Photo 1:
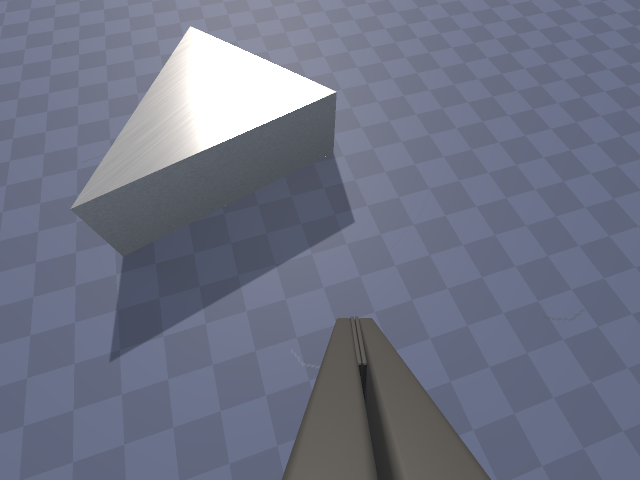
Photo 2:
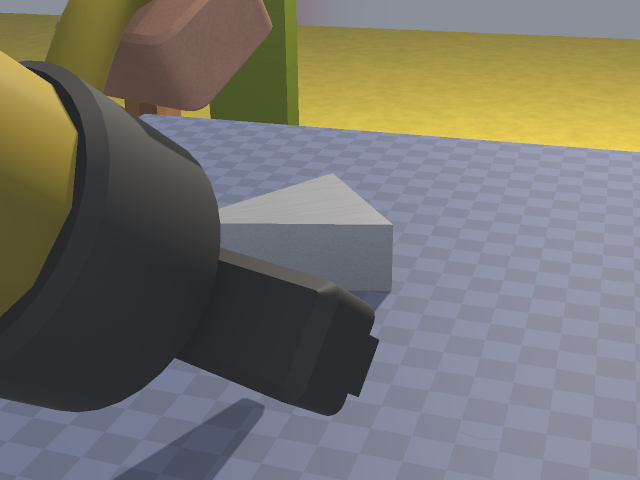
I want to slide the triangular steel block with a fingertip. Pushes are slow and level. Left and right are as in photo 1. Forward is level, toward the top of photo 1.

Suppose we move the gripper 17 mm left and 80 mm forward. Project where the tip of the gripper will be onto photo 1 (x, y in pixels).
[297, 117]

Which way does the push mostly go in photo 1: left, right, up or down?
up

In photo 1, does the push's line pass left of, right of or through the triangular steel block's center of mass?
Right of it

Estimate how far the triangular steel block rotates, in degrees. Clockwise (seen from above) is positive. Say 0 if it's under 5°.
-22

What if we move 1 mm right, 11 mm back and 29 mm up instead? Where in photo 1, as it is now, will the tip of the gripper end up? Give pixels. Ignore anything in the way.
[375, 360]

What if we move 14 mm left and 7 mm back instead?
[297, 363]

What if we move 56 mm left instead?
[139, 334]

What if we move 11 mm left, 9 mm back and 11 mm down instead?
[312, 377]

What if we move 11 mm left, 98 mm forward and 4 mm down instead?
[314, 95]

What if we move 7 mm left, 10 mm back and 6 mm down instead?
[325, 376]
